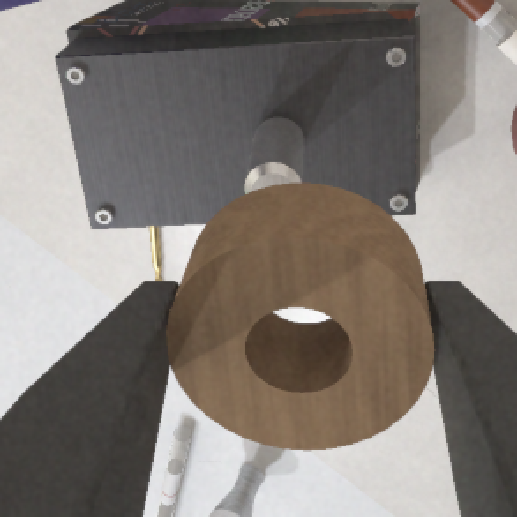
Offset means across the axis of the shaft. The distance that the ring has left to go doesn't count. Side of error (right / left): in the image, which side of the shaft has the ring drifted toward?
Right

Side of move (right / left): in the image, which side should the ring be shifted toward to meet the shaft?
Left

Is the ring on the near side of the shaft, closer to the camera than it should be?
Yes

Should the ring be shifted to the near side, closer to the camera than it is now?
No

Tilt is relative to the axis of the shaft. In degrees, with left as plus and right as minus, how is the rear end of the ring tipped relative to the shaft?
+2.4°

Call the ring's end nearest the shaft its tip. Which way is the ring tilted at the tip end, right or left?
Right

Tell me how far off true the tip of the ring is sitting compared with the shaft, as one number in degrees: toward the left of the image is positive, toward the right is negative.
-2.4°
